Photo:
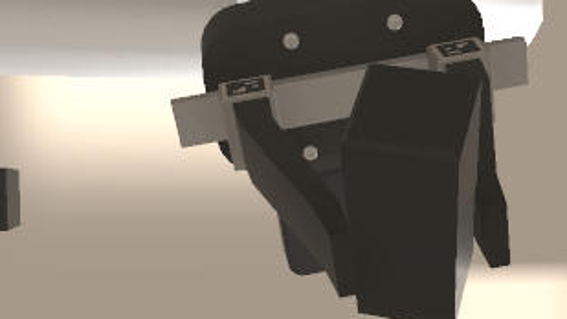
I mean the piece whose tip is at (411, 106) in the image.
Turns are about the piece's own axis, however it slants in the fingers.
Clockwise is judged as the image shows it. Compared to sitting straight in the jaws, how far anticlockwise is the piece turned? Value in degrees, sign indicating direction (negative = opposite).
-25.4

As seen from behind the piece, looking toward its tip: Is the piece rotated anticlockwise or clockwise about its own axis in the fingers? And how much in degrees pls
anticlockwise, 25.4°

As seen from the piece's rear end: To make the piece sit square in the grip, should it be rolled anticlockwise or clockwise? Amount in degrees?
clockwise, 25.4°
